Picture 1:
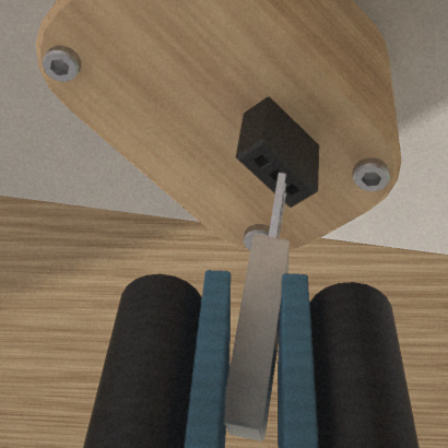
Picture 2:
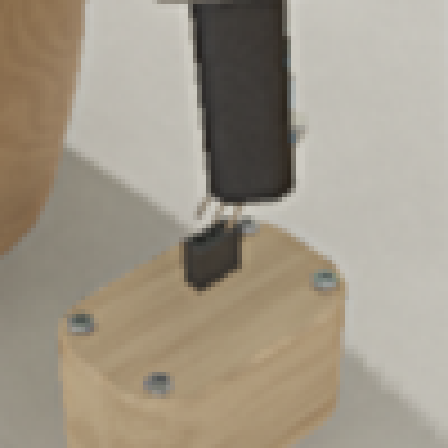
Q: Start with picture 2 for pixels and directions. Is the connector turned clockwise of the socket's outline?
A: Yes.
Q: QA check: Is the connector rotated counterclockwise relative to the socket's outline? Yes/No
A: No
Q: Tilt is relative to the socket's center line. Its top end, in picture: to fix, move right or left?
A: left
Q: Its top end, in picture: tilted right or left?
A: right
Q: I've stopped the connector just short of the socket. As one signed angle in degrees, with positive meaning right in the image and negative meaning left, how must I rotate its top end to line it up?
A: -25°
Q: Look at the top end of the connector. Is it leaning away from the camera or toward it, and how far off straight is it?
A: Toward the camera, 5 degrees
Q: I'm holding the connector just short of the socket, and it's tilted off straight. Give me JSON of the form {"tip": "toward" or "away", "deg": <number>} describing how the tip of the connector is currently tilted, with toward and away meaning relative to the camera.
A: {"tip": "away", "deg": 5}
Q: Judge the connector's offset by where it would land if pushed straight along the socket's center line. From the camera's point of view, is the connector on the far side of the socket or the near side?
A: The far side
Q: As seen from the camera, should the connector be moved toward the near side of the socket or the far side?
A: near
